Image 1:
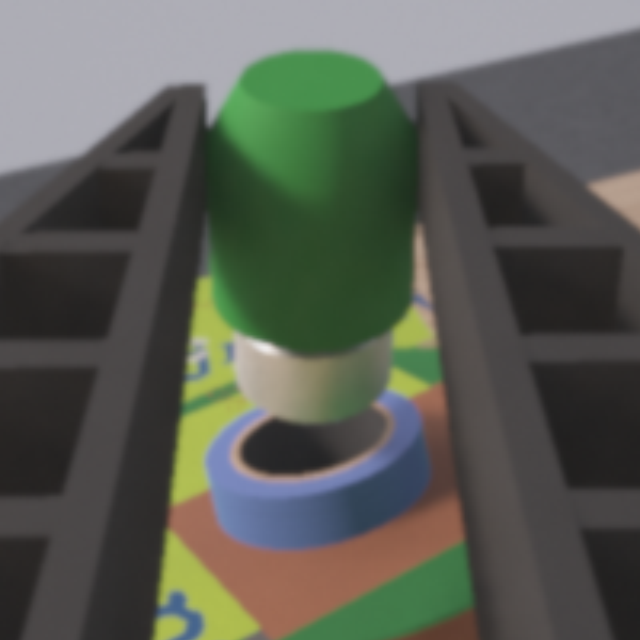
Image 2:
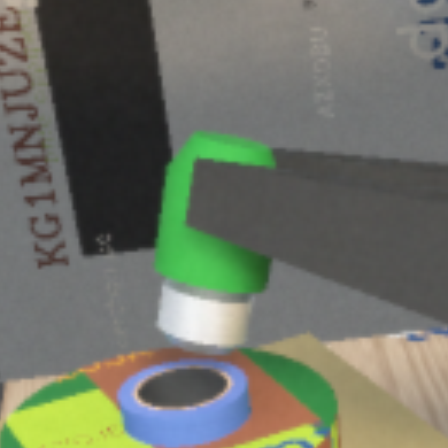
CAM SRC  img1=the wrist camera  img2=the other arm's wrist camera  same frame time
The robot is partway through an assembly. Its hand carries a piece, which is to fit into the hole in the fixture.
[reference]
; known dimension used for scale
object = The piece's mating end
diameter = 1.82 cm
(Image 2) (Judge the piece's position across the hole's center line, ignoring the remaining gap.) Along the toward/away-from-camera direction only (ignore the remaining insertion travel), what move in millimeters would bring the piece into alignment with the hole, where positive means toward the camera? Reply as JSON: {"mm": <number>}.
{"mm": 1.0}
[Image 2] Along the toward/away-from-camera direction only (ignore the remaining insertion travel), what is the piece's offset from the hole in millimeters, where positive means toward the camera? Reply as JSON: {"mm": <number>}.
{"mm": -1.0}
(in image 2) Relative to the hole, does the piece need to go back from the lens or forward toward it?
Forward toward the lens, 1.0 mm.
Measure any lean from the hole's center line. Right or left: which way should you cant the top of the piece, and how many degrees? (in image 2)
Left, 17 degrees
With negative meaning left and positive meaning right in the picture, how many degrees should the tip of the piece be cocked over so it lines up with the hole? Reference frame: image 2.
17°
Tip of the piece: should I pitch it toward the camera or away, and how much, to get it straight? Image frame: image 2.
Away, 8°
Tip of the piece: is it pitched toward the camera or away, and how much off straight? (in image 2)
Toward, 8°
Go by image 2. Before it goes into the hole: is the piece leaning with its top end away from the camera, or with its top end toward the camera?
away
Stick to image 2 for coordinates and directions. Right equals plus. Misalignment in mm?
4.8 mm
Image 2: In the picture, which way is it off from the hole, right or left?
right
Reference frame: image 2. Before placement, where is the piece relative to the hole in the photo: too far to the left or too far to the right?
It's too far to the right.
